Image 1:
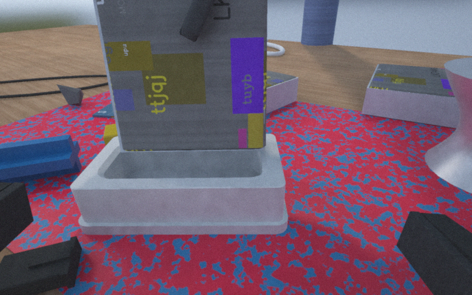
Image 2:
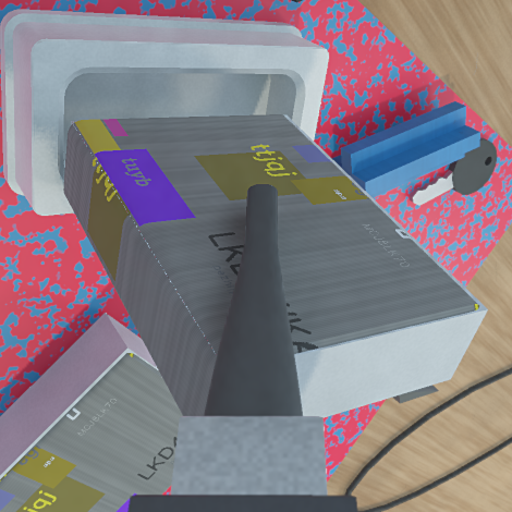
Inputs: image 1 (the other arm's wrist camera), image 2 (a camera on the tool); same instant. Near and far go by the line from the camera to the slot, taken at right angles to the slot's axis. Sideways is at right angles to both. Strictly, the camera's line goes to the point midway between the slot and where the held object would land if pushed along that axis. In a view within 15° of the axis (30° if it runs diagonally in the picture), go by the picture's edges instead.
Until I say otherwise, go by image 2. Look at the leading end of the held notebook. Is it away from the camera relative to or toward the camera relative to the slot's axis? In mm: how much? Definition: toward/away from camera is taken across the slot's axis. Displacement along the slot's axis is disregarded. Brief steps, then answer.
Image 2: leading end at (179, 152), slot at (191, 127)
Image 1: leading end at (196, 143), slot at (185, 156)
Let g be the gap along the axis, d the offset away from image 2's camera, and s the offset downward in image 2
s ≈ 7.1 mm
In image 2 it looks 1.7 mm out along the axis: 0.53 g + 0.85 d - 0.03 s = 1.7
In image 1 it looks 5.6 mm out along the axis: 0.86 g + 0.4 d + 0.31 s = 5.6
Solving: g = 4.1 mm, d = -0.3 mm
Final answer: 0.3 mm toward

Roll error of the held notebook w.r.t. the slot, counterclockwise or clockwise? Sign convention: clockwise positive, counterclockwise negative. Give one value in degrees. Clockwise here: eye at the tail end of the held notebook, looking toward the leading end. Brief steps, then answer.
Across its leading end, its midline runs from (65, 158) to (276, 147)
Matched to the slot, that would run from (65, 159) to (276, 146)
So it's rolled about 0°
Final answer: 0

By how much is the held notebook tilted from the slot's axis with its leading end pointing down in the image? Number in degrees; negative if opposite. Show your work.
Leading end at (179, 152)
50 mm back along its center line: (268, 266)
If it were straight, that would be at (274, 235)
The difference has a component of 28.5 px down in the image
At about 4.53 px/mm, that's 28.5 / 4.53 = 6.3 mm
Its tail end leans asin(6.3 / 50) = 7° that way, so its leading end points up in the image
Final answer: -7

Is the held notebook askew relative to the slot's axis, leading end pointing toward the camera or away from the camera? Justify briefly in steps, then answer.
Leading end at (179, 152)
50 mm back along its center line: (268, 266)
If it were straight, that would be at (274, 235)
The difference has a component of 17.0 px away from the camera
At about 3.31 px/mm, that's 17.0 / 3.31 = 5.1 mm
Its tail end leans asin(5.1 / 50) = 6° that way, so its leading end points toward the camera
Final answer: Toward

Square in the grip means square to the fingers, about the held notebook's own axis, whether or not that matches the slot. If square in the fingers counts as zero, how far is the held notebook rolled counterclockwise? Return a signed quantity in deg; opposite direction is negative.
-16

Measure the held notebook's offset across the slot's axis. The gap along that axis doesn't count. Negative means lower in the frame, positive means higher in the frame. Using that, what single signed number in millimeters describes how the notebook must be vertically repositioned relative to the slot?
+7.1 mm

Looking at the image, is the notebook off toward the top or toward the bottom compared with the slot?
It's off toward the bottom of the image.
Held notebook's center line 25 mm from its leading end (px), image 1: (192, 88)
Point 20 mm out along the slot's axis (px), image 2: (224, 154)
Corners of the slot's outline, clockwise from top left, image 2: (67, 74), (303, 76), (287, 168), (65, 185)
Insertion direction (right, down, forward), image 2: [-0.51, -0.46, 0.73]
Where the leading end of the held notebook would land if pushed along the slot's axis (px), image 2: (173, 147)
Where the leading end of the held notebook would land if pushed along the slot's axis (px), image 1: (197, 150)
